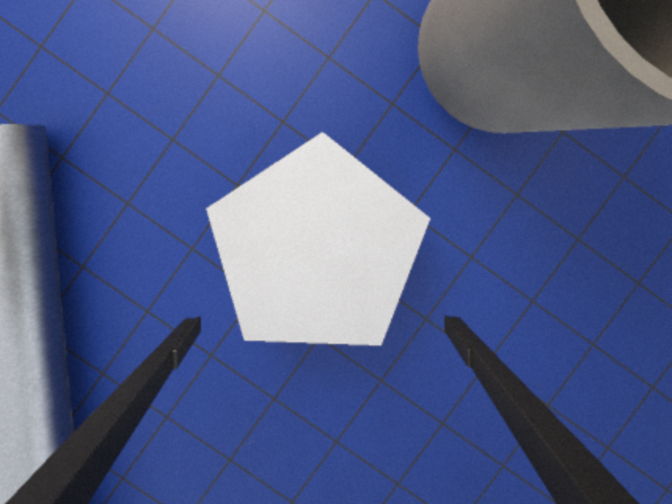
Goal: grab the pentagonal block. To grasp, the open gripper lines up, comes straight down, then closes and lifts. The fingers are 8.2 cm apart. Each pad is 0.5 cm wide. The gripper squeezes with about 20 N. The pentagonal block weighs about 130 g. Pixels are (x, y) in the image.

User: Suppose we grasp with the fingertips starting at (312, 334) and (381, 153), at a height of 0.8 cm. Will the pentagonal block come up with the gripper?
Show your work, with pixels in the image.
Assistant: Way in: clear.
The fingers overlap it by 2.9 cm from their tips.
Width at the pads: 6.1 cm
Once gripped, the pads press on it about 20° from head-on.
Weight: about 130 g
Center of mass: (317, 236), 1.3 cm horizontally from the middle of where it's gripped
The pads can hold that.
Answer: Yes
